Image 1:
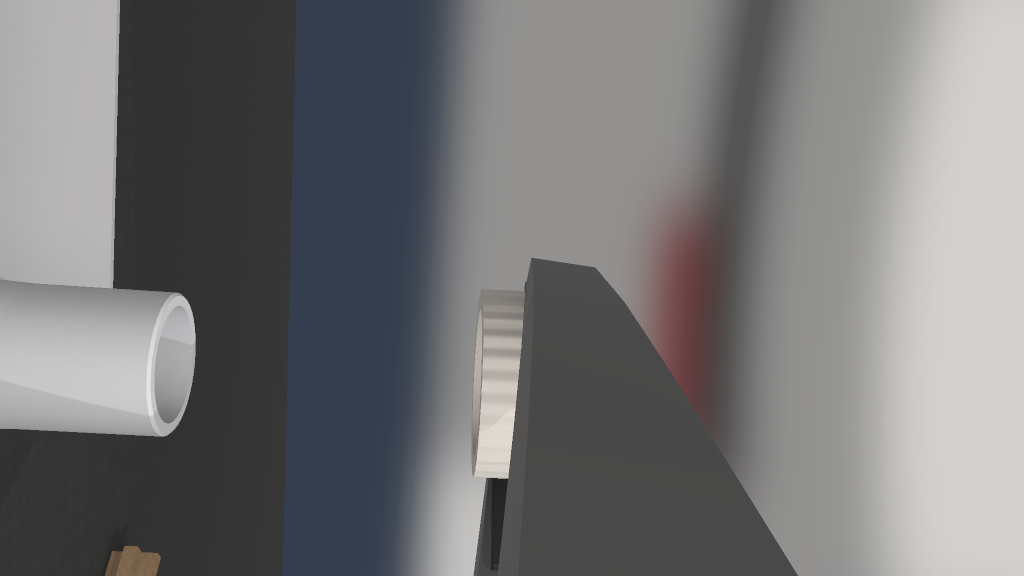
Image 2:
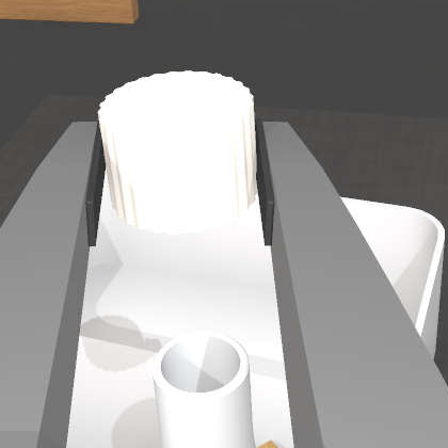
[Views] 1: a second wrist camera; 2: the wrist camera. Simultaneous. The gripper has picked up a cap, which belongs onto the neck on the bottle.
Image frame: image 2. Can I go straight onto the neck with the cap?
Yes. It's lined up and straight, so guide it straight on.
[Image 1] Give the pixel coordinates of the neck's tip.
(174, 364)
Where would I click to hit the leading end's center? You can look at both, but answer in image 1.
(477, 381)
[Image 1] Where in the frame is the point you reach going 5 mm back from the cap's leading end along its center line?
(511, 383)
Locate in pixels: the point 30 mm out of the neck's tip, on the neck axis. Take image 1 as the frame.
(389, 376)
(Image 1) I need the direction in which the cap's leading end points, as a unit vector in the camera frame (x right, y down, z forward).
[-1.00, -0.05, -0.08]
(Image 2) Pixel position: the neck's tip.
(200, 363)
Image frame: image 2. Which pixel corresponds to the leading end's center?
(184, 191)
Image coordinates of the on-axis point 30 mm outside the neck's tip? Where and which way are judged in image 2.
(189, 246)
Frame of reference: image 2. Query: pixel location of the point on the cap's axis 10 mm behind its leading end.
(179, 143)
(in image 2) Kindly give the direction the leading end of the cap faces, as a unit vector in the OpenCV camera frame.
[0.08, 0.87, 0.49]
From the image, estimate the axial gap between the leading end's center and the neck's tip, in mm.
43
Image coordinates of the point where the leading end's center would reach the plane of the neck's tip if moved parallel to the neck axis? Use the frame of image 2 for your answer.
(200, 363)
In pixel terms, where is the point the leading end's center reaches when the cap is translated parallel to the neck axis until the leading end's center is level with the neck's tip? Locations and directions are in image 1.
(174, 364)
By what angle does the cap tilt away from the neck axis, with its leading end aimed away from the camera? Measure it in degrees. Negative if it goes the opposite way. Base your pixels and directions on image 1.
0
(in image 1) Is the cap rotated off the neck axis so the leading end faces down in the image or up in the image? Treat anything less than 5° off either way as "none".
none
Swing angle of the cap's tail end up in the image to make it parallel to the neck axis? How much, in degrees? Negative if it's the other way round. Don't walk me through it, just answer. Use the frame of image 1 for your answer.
-1
